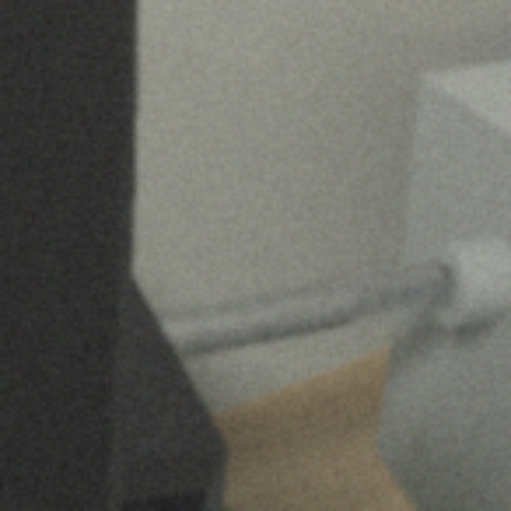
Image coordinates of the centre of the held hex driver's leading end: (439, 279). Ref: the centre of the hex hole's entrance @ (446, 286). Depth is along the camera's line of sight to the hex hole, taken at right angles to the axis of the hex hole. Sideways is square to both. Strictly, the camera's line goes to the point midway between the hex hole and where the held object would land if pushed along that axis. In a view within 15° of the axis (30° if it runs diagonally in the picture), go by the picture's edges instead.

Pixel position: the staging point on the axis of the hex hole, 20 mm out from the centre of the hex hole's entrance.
(261, 316)
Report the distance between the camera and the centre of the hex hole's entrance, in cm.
13.3 cm
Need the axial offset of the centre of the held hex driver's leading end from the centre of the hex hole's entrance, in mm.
0 mm
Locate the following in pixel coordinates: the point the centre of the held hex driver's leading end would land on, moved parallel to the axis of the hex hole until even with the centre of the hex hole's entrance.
(442, 278)
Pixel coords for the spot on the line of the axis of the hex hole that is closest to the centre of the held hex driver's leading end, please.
(443, 287)
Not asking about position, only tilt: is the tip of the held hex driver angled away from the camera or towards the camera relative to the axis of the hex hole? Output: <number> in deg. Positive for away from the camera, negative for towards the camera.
-3
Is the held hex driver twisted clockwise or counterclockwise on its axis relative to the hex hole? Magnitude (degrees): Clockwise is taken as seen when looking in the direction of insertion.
Hard to tell from this view: somewhere between 24 deg clockwise and 11 deg counterclockwise. A closer look or another angle would help.
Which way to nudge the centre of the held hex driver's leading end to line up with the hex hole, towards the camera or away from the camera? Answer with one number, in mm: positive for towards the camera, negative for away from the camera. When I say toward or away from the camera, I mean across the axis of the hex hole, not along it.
1
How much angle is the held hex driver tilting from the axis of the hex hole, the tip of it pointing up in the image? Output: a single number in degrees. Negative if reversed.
4
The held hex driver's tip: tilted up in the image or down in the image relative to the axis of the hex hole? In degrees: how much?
Up, 4 deg
